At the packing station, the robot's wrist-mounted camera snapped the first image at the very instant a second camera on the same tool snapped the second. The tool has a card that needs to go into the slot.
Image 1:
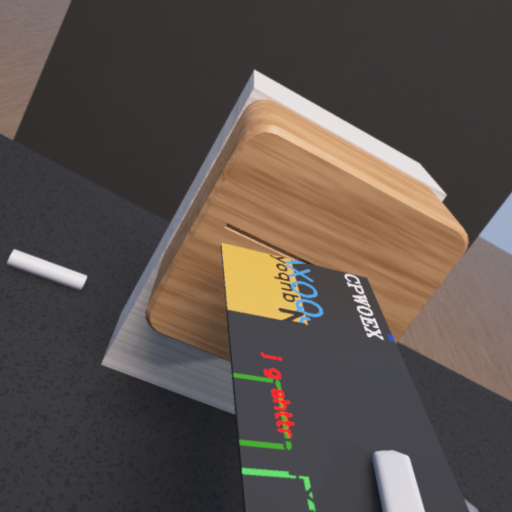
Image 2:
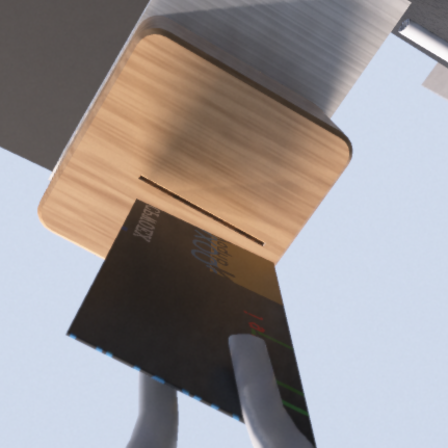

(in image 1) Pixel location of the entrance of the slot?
x=295, y=258
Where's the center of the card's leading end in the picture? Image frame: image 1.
x=297, y=261
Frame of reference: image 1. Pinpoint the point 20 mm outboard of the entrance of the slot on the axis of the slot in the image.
x=300, y=290
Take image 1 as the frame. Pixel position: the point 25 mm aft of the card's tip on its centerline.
x=312, y=315
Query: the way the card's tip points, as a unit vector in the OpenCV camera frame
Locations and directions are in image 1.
[-0.18, -0.51, 0.84]
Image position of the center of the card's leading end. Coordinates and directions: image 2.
x=203, y=231
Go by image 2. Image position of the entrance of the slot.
x=202, y=211
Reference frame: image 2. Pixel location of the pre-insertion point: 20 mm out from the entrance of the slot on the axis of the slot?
x=206, y=240
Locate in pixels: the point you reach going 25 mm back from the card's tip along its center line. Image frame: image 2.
x=201, y=260
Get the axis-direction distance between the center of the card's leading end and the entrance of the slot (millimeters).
8.3
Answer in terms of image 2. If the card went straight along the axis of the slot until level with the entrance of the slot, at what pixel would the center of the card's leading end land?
x=202, y=219
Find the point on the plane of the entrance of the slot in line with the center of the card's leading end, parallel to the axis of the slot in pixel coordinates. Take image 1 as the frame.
x=295, y=249
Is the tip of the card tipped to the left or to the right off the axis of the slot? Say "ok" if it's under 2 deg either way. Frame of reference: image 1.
left
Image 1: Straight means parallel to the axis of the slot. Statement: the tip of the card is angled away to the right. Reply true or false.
false
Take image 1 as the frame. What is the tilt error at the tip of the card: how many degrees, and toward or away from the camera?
10° toward the camera
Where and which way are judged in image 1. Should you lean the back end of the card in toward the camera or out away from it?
toward
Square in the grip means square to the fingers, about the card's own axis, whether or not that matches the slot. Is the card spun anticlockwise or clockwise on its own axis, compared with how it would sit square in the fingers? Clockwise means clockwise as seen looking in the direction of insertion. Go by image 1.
clockwise
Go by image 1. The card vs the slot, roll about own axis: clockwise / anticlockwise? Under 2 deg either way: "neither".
anticlockwise
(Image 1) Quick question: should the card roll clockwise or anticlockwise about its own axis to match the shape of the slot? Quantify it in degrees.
7 deg clockwise
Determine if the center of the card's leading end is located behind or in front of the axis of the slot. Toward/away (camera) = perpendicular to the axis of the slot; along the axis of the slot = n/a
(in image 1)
in front
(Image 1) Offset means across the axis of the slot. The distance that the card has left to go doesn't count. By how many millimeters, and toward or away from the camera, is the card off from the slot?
3.4 mm toward the camera.
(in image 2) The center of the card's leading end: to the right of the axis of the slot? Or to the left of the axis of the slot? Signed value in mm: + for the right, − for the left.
-0.6
